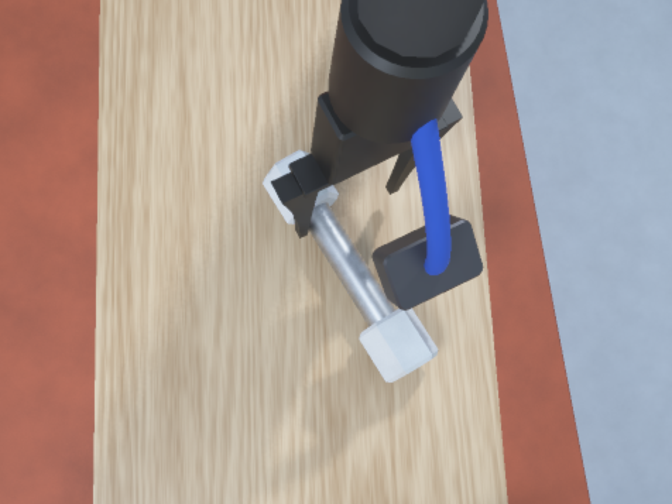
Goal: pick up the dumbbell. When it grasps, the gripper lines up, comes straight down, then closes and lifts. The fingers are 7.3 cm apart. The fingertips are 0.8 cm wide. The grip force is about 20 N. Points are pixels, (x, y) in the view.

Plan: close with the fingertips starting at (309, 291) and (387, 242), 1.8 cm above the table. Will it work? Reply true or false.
true
